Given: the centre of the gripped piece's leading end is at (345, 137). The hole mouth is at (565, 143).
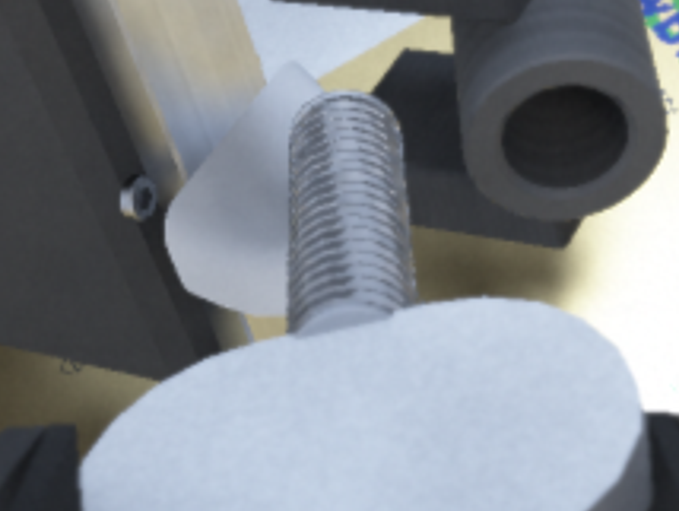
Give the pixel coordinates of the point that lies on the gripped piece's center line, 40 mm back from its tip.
(357, 438)
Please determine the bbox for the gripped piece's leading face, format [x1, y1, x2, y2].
[290, 88, 400, 183]
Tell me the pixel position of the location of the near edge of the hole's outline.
(563, 90)
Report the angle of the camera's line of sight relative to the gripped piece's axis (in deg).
31 deg
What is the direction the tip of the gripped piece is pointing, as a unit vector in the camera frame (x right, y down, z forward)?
[-0.03, -0.64, 0.77]
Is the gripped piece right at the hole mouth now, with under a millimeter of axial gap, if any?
Yes
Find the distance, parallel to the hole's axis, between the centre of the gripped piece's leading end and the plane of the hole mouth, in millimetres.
1 mm
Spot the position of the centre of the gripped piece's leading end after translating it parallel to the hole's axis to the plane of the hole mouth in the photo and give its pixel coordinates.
(345, 133)
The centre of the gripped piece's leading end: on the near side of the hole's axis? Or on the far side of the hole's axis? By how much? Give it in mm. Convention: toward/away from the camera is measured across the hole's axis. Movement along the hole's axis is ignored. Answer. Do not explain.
Near side, 3 mm
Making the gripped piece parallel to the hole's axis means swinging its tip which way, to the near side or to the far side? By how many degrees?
Near side, 5 deg
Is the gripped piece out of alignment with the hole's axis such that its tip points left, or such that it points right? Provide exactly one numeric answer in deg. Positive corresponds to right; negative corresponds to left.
-1
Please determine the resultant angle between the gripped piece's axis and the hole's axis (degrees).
6 deg
